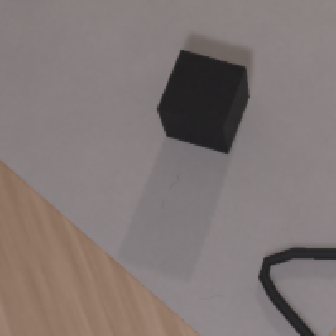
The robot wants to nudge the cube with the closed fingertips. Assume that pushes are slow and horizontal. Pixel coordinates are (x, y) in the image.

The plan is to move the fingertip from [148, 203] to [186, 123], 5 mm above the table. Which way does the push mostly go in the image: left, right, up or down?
up

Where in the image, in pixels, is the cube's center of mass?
[205, 102]

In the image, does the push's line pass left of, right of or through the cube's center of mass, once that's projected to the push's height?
Left of it

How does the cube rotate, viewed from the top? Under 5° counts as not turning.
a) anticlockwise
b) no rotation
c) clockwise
c
